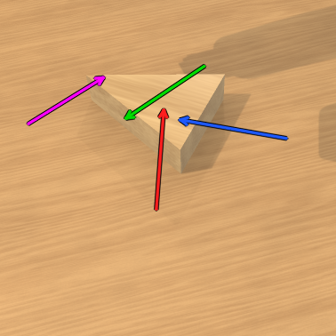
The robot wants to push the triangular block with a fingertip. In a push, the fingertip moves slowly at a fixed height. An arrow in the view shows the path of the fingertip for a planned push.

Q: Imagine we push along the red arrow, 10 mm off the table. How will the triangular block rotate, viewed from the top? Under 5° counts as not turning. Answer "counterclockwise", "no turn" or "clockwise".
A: counterclockwise
